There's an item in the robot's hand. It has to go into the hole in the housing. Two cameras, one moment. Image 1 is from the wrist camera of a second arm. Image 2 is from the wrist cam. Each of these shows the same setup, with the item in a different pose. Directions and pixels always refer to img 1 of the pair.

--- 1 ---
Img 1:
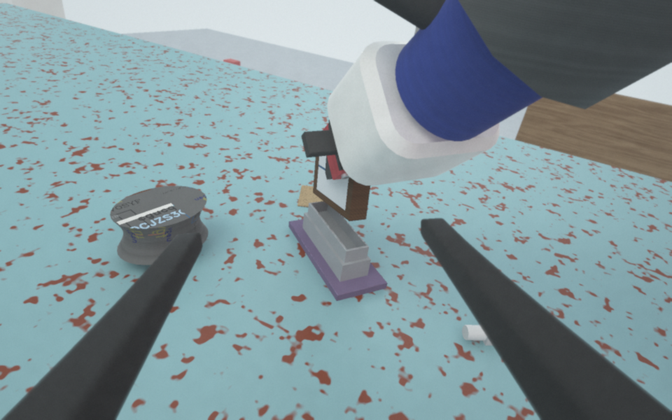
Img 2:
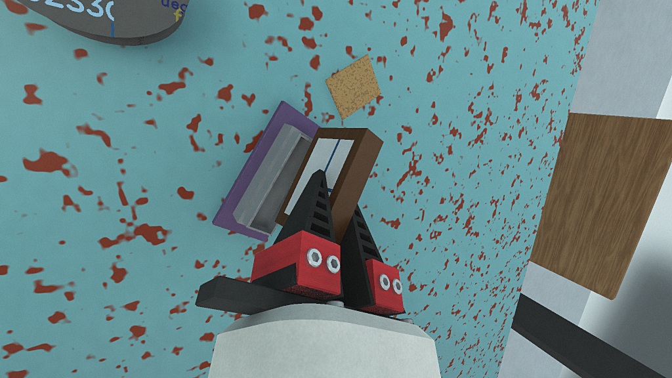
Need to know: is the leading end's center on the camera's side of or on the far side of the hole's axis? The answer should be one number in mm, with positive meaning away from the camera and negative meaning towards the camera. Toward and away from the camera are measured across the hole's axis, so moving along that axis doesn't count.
10.3

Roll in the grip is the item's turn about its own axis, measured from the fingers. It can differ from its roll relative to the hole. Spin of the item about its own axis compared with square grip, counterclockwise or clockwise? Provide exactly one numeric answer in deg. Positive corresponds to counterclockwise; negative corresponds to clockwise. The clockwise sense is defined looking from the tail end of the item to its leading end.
1

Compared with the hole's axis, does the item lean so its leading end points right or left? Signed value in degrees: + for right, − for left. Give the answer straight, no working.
3

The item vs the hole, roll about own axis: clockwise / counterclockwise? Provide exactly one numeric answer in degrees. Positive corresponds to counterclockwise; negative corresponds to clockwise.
0

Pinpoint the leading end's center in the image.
(337, 205)

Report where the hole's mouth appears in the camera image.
(336, 223)

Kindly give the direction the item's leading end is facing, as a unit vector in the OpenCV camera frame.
[-0.09, 0.93, 0.35]

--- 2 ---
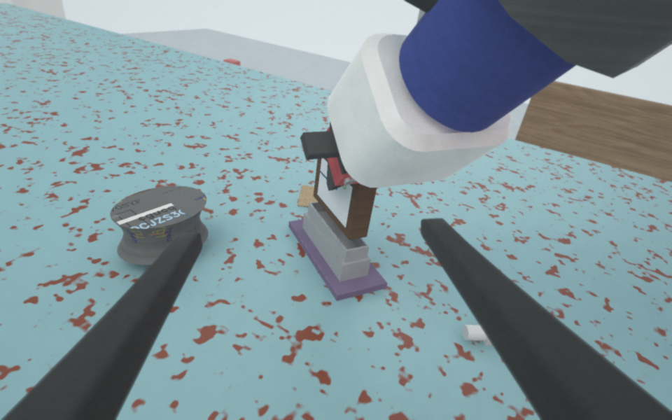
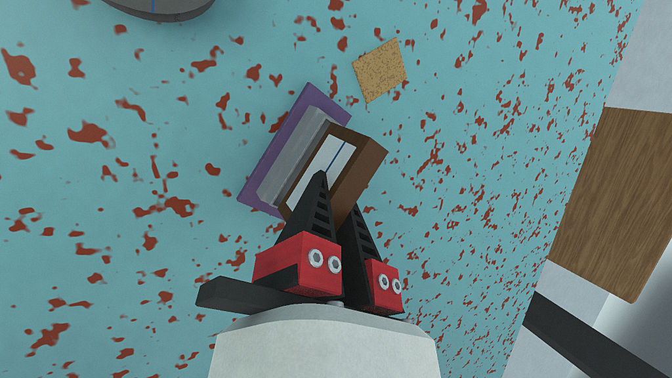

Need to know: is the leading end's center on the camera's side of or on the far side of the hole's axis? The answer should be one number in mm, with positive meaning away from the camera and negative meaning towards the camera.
0.0

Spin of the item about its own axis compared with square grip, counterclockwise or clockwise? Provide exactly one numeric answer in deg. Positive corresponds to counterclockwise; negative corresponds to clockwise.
0

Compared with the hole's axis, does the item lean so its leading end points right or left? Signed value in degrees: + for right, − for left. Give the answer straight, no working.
0

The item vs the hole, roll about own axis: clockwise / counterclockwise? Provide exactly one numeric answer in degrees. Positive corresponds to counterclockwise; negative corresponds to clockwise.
0

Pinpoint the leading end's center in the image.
(338, 215)

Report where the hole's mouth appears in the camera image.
(336, 223)

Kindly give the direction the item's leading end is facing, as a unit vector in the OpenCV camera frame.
[-0.12, 0.85, 0.51]

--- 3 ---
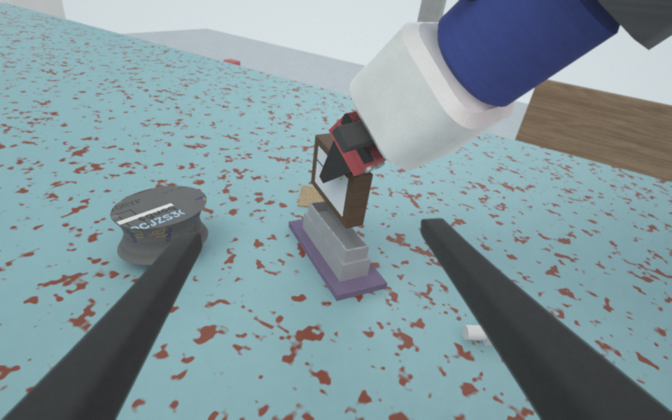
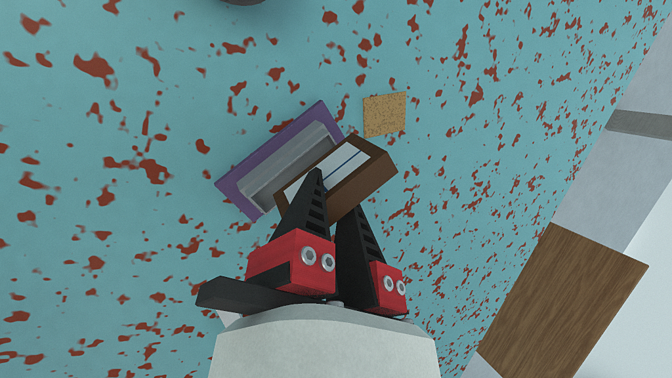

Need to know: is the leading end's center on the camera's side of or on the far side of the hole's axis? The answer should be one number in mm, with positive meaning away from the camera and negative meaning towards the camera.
9.4

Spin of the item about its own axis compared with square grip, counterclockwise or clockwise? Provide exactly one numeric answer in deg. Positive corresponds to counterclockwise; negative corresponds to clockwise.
-20

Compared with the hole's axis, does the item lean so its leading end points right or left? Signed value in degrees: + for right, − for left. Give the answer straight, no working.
0

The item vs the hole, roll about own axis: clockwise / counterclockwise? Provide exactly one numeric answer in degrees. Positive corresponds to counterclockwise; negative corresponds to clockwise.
1

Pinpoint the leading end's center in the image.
(335, 202)

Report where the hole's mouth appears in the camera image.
(336, 223)

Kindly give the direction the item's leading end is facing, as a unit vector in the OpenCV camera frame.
[-0.11, 0.80, 0.59]

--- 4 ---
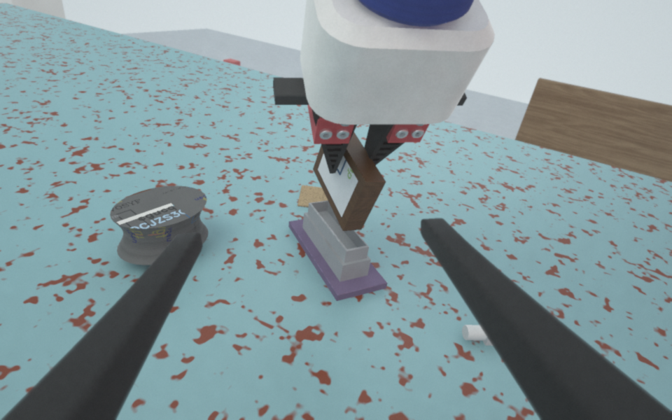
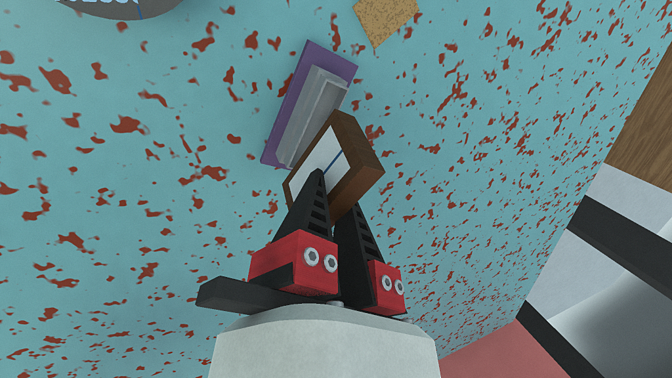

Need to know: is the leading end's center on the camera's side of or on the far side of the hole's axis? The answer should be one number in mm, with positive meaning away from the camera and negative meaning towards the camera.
-7.8

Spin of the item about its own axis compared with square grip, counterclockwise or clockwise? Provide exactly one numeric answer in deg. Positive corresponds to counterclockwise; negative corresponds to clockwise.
10

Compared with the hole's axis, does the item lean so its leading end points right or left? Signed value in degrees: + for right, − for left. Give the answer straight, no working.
-11

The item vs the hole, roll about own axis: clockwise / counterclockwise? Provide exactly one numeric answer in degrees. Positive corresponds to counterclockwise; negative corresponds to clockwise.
-2

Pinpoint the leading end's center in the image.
(335, 197)

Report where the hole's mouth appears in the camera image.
(336, 223)

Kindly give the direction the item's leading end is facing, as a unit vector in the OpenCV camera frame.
[-0.29, 0.70, 0.65]

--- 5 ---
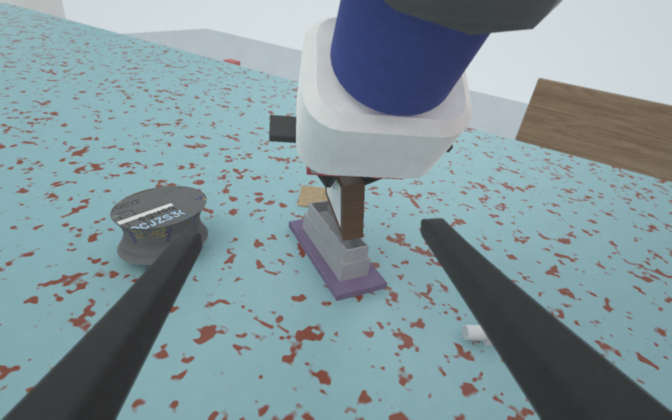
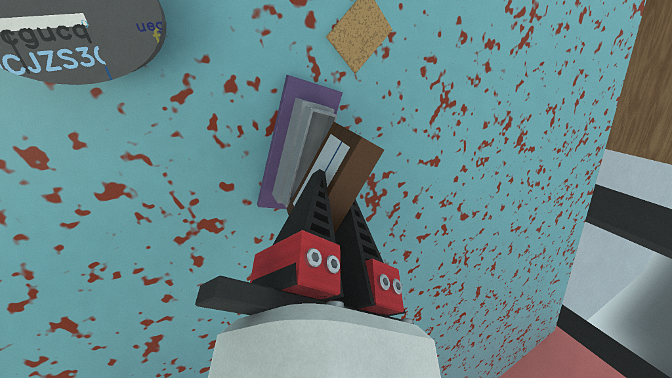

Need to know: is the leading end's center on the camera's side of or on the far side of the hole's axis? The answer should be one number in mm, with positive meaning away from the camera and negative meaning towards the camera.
-0.4

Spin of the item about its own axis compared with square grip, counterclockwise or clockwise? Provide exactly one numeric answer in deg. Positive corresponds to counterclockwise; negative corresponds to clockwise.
6

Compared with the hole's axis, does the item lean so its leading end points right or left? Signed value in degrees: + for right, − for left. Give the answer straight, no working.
7

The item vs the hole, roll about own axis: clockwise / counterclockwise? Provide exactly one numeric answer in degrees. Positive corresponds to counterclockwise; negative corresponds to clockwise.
-14

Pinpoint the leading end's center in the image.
(342, 213)

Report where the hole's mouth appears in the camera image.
(336, 223)

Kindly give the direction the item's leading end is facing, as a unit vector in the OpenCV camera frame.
[0.01, 0.83, 0.56]
